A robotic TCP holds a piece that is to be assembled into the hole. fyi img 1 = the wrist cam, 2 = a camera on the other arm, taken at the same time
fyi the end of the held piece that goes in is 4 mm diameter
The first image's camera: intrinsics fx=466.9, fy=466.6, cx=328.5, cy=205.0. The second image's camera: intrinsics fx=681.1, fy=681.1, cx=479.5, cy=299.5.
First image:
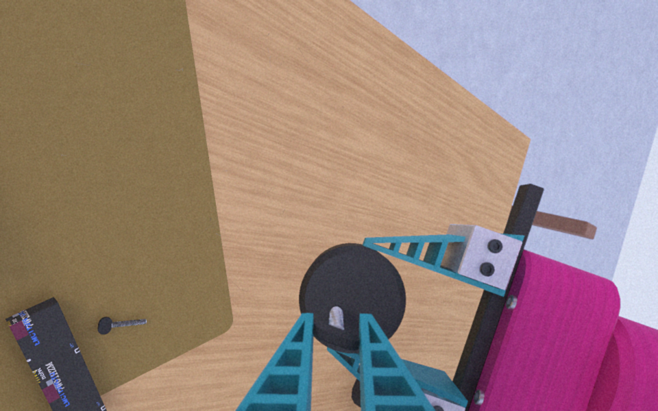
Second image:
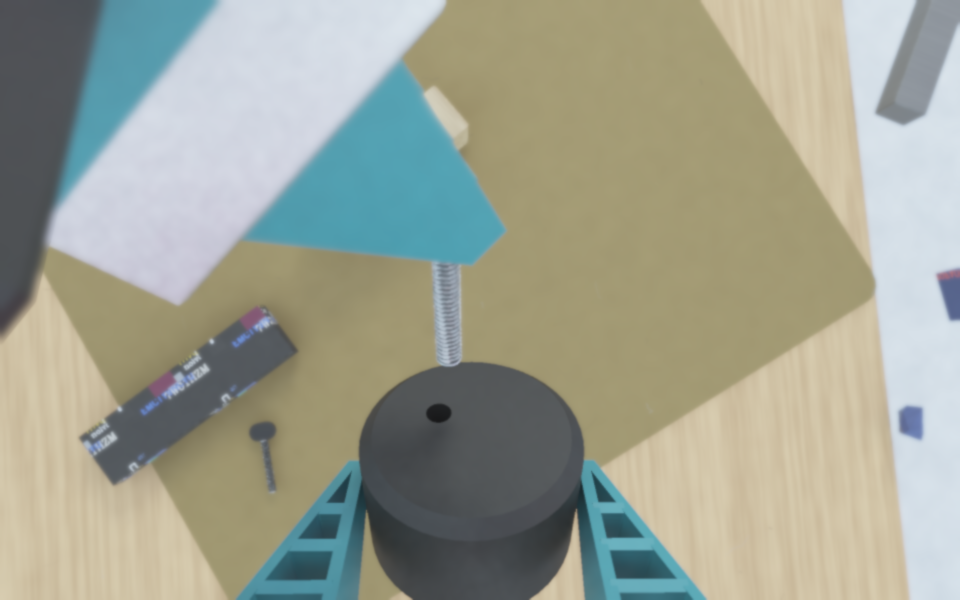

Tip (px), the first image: x=336, y=312
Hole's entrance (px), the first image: x=336, y=311
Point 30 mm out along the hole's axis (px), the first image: x=335, y=333
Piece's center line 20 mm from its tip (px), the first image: x=336, y=327
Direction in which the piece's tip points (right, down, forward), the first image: [0.02, 0.03, 1.00]
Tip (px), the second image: x=449, y=358
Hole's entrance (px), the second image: x=438, y=413
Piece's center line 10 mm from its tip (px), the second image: x=447, y=308
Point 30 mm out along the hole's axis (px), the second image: x=432, y=264
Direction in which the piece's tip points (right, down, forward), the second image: [-0.01, 0.78, 0.63]
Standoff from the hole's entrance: 11.7 mm
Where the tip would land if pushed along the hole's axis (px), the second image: x=450, y=410
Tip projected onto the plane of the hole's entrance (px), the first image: x=336, y=306
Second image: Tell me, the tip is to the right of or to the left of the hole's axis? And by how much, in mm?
1.9 mm right
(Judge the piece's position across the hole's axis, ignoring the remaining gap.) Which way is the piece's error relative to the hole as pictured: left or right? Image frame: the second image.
Right
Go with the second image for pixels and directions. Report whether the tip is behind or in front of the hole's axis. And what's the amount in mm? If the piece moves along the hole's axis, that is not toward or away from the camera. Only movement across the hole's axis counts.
0.5 mm behind
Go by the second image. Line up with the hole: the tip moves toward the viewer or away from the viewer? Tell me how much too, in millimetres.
0.5 mm toward
